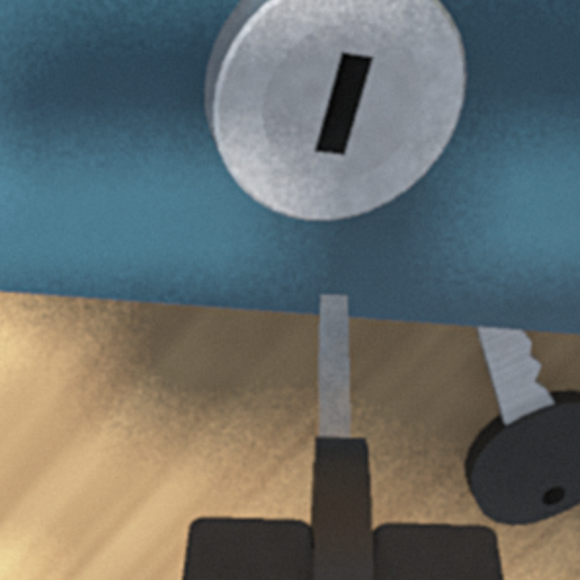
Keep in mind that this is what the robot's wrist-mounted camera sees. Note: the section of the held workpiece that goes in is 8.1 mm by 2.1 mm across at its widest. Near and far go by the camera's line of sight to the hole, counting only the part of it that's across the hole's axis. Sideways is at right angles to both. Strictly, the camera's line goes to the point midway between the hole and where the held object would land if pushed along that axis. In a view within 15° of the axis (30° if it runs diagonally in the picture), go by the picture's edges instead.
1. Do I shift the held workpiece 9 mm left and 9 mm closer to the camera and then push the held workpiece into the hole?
No. That move goes the wrong way. Tilt the held workpiece's rear end 12° right and 11° farther from the camera, pivoting on its leading end. Turn it 13° clockwise, as seen from its rear end. Move the held workpiece 9 mm right and 9 mm closer to the camera. Then push it straight in.
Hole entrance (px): x=343, y=105
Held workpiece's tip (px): x=332, y=319
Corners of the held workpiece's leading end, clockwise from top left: x=320, y=306, x=345, y=306, x=344, y=331, x=319, y=331
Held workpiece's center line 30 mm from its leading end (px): x=333, y=558
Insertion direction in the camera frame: [-0.24, -0.68, 0.69]
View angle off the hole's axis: 30°
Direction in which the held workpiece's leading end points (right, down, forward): [0.03, -0.65, 0.76]
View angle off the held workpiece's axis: 31°
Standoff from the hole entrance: 13 mm
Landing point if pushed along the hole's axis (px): x=294, y=240
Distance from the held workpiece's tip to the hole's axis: 13 mm
